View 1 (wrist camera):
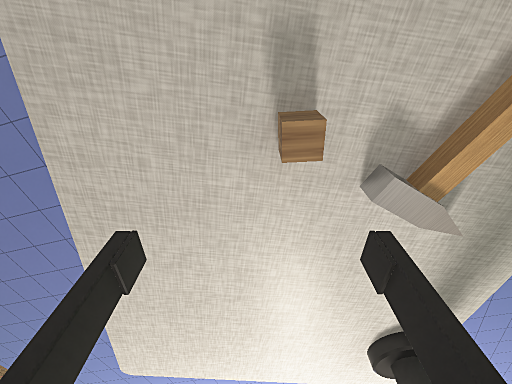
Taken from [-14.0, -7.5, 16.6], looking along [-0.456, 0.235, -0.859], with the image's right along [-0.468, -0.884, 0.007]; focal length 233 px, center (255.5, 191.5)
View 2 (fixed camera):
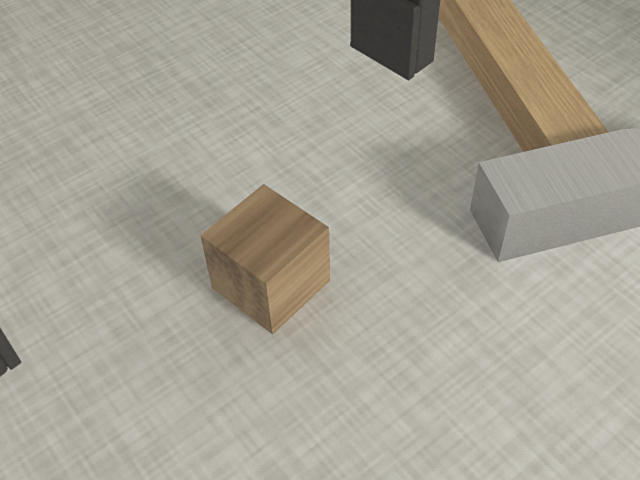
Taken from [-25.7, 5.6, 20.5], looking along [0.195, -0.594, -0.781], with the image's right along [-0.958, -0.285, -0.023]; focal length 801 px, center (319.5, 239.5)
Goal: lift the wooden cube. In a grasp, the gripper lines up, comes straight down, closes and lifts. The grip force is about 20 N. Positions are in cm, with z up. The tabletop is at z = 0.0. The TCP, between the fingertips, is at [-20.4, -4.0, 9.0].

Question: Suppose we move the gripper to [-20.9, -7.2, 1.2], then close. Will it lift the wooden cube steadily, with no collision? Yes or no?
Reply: Yes
